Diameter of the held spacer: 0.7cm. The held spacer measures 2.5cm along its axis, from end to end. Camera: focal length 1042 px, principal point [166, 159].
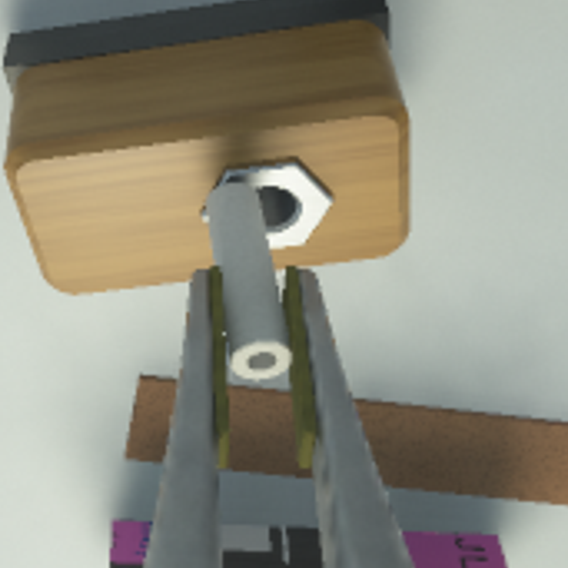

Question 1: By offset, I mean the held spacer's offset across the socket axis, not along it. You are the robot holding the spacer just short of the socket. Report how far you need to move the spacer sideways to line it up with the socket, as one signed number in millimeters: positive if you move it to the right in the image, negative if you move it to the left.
+4 mm
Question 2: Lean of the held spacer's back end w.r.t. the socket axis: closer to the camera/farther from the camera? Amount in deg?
0 deg
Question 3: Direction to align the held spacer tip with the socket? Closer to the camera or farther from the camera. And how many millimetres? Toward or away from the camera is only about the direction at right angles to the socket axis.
farther, 4 mm
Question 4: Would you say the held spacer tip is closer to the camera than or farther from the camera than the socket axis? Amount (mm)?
closer, 4 mm
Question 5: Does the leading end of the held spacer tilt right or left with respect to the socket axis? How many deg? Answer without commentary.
left, 4 deg
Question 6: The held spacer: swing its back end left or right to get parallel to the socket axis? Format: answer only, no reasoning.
left
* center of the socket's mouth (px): [267, 211]
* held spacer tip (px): [232, 202]
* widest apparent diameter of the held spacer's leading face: 54 px
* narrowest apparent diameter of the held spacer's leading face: 38 px
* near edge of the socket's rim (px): [265, 189]
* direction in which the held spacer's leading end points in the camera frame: [-0.08, -0.67, 0.74]
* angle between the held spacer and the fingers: 5 deg
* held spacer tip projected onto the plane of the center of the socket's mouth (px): [231, 193]
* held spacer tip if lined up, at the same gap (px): [268, 219]
